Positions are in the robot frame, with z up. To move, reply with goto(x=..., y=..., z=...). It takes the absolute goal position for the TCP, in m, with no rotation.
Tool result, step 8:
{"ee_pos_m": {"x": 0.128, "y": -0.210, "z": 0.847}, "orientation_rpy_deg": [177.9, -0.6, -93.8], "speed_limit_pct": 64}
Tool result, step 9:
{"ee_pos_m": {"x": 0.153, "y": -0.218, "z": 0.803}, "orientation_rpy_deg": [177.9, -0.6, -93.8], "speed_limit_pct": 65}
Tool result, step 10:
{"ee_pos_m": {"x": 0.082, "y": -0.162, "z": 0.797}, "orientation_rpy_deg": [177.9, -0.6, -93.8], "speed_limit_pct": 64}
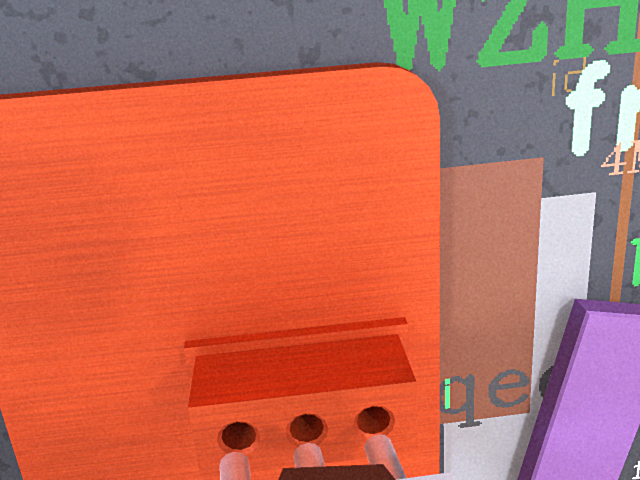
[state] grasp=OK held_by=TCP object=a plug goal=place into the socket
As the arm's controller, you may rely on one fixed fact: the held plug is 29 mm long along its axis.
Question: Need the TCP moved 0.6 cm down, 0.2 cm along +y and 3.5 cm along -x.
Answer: goto(x=0.047, y=-0.160, z=0.791)

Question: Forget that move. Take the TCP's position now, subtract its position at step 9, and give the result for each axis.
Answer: {"x": -0.071, "y": 0.056, "z": -0.006}

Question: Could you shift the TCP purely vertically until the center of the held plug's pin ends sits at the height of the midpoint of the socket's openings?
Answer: goto(x=0.082, y=-0.162, z=0.790)
